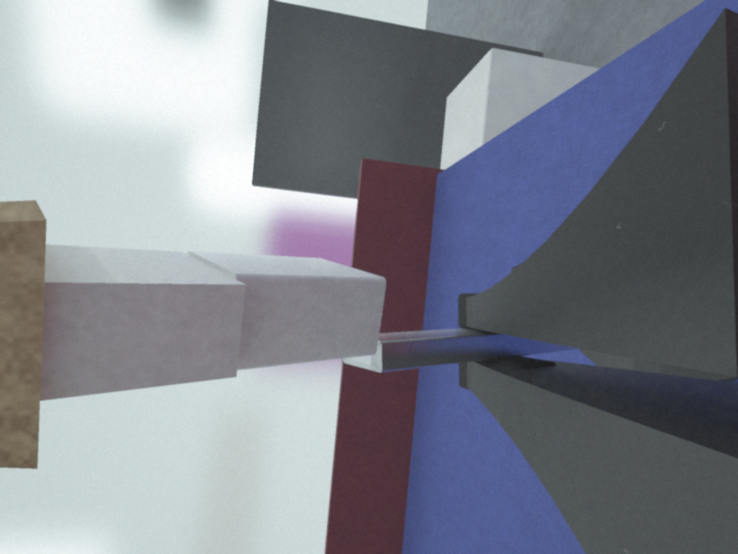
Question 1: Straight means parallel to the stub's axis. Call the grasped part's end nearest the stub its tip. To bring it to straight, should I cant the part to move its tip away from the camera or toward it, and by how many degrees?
Tip toward the camera, 6°
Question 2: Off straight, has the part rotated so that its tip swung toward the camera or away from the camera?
Away from the camera
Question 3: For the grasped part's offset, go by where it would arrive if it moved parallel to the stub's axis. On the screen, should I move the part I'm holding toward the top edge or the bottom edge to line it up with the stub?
bottom
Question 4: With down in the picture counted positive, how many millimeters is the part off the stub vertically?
-7.0 mm
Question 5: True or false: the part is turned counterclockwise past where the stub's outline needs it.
False
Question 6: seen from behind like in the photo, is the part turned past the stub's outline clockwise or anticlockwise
clockwise
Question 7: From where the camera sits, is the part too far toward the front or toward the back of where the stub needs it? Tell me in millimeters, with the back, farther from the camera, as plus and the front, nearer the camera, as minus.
-3.7 mm
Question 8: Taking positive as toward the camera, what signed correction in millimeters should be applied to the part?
-3.7 mm
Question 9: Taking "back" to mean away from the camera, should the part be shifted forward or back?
back
